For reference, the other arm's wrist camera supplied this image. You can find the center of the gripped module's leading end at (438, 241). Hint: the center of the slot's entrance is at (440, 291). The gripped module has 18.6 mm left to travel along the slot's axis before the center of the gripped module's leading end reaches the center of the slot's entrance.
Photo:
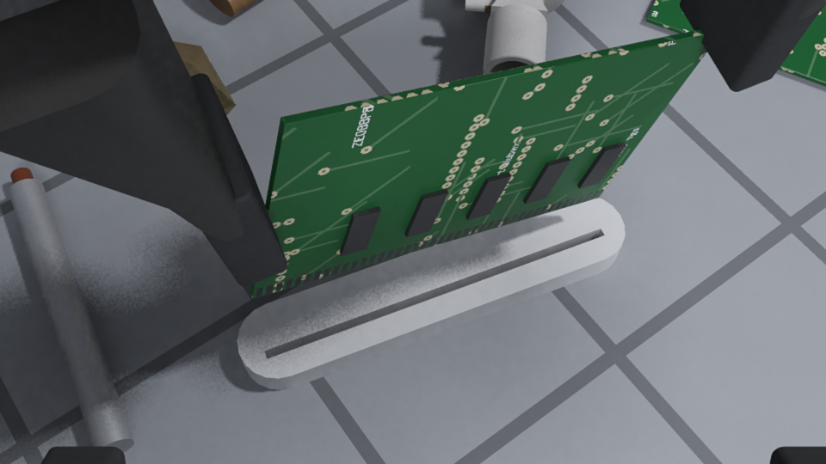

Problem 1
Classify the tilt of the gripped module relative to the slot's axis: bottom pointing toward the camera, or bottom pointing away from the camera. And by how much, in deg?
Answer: toward, 3°
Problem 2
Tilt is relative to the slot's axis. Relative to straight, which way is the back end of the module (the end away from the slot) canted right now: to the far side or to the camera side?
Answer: Far side
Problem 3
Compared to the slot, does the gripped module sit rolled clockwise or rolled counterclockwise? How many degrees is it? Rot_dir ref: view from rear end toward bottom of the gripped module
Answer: counterclockwise, 2°
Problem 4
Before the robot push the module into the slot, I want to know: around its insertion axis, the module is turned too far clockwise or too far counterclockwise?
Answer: Too far counterclockwise
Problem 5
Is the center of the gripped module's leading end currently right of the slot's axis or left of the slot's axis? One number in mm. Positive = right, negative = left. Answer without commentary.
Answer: -1
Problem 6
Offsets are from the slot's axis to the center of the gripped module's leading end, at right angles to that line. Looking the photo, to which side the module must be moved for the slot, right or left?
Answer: Right
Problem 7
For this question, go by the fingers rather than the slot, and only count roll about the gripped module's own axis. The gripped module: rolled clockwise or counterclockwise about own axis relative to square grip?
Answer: counterclockwise
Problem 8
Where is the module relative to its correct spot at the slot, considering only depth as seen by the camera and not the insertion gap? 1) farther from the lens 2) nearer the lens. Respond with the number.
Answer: 1
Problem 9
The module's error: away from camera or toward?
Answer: Away from the camera.
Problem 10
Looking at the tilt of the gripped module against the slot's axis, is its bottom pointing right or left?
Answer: left
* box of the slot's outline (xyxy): [270, 230, 599, 356]
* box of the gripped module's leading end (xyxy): [259, 194, 591, 296]
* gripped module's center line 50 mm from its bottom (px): (515, 90)
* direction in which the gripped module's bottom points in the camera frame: [-0.23, 0.51, 0.83]
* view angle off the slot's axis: 26°
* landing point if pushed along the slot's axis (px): (435, 280)
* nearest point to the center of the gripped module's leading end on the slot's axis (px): (444, 252)
